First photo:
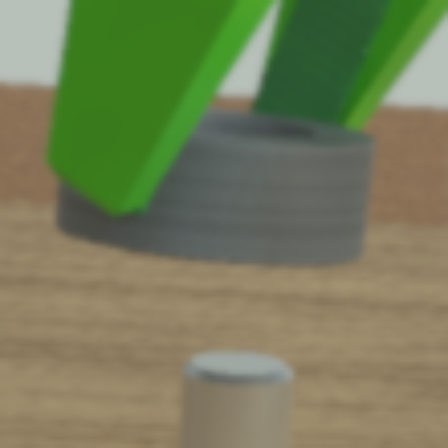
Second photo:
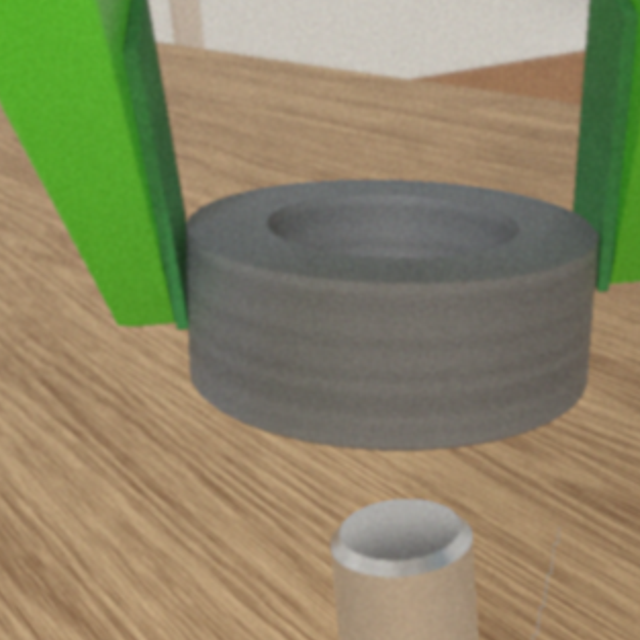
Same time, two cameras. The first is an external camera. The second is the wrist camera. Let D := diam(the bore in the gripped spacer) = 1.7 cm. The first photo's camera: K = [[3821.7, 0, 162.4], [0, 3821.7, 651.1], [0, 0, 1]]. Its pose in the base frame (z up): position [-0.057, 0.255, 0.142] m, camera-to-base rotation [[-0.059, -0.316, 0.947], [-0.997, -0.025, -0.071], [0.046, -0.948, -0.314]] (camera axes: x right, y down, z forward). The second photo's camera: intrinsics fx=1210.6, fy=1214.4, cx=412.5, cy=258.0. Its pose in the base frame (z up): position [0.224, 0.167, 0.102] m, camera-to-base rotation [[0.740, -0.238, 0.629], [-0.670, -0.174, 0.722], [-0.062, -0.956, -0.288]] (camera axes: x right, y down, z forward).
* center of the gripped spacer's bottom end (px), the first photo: (209, 241)
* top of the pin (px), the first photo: (238, 362)
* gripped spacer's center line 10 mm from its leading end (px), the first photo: (220, 128)
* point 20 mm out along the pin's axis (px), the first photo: (250, 139)
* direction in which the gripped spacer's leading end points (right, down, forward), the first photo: [-0.09, 0.97, 0.23]
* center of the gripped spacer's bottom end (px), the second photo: (389, 368)
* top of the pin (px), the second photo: (400, 528)
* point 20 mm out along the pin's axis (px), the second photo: (380, 250)
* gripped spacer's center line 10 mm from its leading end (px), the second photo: (393, 229)
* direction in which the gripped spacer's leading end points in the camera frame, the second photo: [-0.03, 0.96, 0.27]
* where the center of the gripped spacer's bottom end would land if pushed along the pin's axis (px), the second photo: (398, 501)
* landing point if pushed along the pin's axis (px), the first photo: (203, 355)
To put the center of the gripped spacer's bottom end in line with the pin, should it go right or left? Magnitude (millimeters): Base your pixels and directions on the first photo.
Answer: 3.2 mm right
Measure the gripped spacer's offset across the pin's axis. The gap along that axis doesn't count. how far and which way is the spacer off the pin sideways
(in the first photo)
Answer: 3.2 mm left
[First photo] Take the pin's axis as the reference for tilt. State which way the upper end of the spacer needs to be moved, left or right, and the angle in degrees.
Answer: Left, 2.6 degrees
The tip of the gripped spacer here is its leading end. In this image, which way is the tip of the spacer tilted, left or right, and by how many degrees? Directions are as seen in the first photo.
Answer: Left, 2.6 degrees
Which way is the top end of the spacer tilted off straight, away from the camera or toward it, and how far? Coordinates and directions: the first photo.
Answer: Away from the camera, 4.8 degrees
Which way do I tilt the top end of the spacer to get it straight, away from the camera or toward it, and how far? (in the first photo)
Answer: Toward the camera, 4.8 degrees
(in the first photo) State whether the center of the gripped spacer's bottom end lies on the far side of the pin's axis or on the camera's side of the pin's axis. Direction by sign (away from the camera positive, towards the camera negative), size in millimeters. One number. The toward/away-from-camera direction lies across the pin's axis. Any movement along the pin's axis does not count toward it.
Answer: +2.2
